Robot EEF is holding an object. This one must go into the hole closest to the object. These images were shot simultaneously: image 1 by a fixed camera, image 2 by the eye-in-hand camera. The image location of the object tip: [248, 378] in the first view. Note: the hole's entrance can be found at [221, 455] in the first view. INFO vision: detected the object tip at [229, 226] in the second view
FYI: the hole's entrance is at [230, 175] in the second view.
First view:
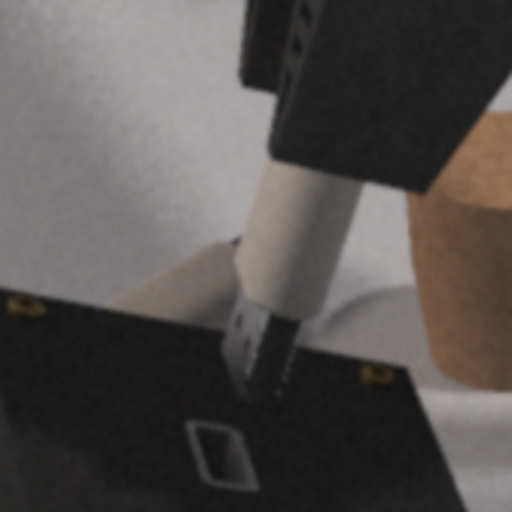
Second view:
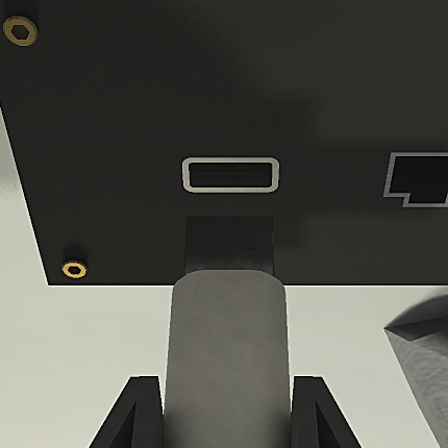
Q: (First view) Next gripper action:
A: It's lined up and straight, so push it straight in.
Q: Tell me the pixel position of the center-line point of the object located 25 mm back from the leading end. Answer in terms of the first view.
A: [309, 188]
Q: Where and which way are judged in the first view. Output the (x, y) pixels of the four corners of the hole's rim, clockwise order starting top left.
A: [192, 424], [232, 432], [251, 487], [210, 480]
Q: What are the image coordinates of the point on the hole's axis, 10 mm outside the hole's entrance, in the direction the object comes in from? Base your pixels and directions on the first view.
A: [245, 384]
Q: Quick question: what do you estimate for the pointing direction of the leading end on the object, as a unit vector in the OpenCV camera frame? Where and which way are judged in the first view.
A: [-0.37, 0.78, 0.50]
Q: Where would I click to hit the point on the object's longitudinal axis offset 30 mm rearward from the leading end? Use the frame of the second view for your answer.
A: [227, 407]
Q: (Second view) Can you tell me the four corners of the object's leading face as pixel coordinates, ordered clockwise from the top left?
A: [186, 214], [272, 215], [271, 237], [188, 237]
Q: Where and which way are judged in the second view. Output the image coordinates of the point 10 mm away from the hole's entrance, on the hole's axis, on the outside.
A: [230, 222]
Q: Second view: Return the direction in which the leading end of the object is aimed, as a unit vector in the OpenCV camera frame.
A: [0.00, -0.77, 0.64]
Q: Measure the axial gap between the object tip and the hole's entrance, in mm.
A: 10.8 mm
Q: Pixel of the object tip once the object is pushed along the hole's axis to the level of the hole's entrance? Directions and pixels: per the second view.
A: [230, 174]
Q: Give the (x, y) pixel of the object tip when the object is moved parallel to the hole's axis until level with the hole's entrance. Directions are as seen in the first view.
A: [222, 455]
